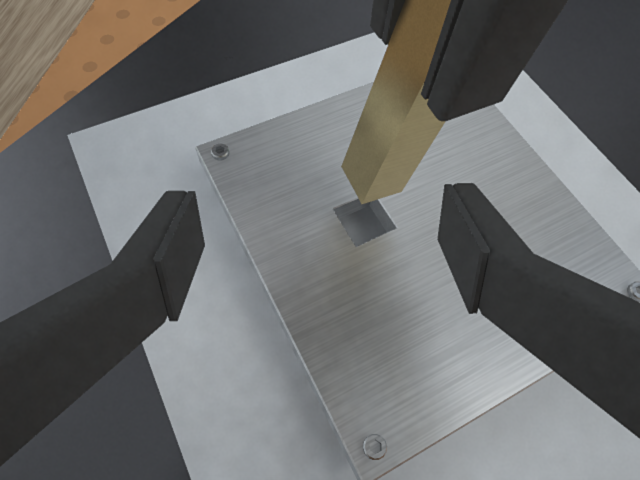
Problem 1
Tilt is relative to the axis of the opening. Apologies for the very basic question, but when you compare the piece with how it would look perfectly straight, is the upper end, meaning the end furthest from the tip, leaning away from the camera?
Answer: Yes
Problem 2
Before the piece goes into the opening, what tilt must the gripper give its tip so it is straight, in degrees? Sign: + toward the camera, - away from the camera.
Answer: -3°
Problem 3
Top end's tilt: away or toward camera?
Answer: away
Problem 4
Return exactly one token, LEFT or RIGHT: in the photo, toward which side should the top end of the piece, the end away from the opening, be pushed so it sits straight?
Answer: LEFT
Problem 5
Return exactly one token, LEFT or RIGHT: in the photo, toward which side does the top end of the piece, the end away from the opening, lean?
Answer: RIGHT
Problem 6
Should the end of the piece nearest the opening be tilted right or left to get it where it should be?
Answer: right
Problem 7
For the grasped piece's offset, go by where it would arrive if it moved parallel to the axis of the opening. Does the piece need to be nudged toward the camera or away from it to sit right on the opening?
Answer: Toward it
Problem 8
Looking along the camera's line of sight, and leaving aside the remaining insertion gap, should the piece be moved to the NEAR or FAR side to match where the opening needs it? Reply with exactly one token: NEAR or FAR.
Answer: NEAR
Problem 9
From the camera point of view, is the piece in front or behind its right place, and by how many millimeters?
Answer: Behind, 4 mm
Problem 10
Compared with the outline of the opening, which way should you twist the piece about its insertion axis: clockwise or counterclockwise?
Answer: Twist it counterclockwise.
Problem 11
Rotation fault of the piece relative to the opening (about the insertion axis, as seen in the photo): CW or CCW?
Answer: CW
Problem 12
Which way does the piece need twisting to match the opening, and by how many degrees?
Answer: Counterclockwise, 3°
